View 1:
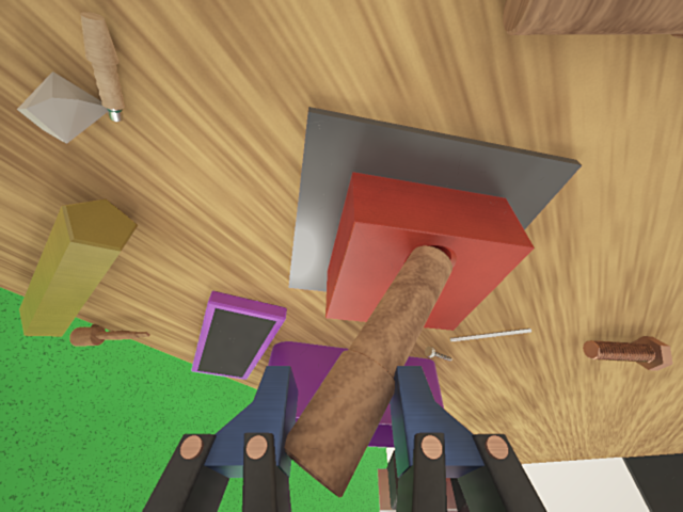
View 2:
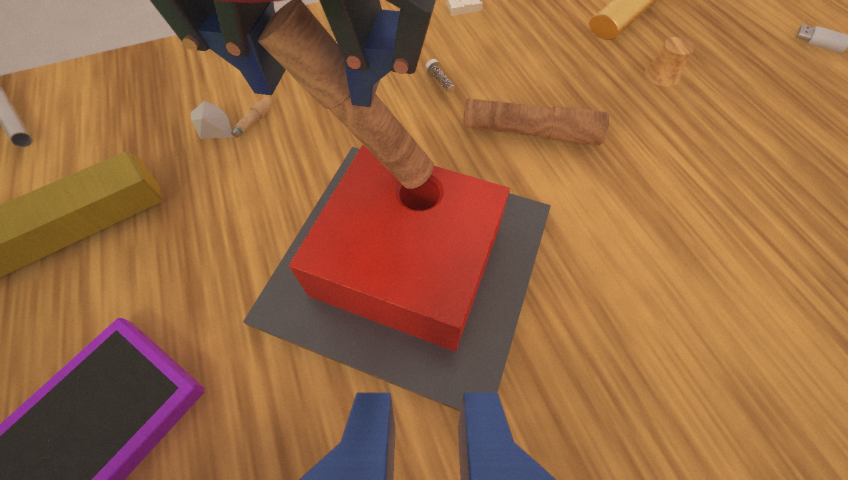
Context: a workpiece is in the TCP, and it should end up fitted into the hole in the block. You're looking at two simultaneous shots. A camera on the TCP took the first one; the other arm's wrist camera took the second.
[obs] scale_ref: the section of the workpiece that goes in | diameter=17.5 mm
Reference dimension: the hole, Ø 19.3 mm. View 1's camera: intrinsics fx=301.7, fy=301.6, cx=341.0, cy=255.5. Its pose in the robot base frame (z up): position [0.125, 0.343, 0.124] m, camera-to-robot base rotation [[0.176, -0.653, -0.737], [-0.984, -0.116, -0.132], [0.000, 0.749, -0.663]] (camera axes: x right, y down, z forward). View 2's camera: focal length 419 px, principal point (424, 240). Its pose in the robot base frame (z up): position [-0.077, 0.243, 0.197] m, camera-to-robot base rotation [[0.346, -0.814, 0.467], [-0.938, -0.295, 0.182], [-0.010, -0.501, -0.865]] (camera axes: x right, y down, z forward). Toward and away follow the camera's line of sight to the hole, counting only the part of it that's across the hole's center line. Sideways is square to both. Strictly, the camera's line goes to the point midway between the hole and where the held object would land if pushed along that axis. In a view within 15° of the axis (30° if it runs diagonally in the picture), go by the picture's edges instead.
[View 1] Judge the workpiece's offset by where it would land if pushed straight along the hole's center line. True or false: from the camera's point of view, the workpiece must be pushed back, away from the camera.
True

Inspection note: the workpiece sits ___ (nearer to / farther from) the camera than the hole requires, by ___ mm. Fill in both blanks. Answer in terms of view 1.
Nearer to, 6.5 mm

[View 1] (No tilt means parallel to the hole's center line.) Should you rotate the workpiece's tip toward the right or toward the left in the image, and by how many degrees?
Toward the left, 30.3°

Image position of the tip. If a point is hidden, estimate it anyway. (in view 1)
(431, 261)

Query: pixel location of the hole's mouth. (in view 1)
(429, 263)

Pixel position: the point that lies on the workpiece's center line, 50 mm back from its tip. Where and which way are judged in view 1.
(373, 361)

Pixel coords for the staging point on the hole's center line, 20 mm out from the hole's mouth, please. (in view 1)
(439, 301)

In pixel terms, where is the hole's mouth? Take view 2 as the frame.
(419, 191)

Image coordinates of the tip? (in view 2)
(418, 174)

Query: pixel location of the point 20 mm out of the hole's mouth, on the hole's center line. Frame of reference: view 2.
(418, 163)

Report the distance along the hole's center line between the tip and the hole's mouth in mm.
4.4 mm

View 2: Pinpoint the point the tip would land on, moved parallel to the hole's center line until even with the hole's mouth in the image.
(418, 180)

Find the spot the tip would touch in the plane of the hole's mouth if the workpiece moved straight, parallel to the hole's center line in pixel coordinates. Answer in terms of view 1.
(429, 253)

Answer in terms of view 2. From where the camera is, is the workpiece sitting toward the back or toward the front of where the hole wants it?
back

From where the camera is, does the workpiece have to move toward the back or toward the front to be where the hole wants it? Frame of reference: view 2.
front

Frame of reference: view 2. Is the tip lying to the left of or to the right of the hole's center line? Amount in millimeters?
Left, 0.1 mm
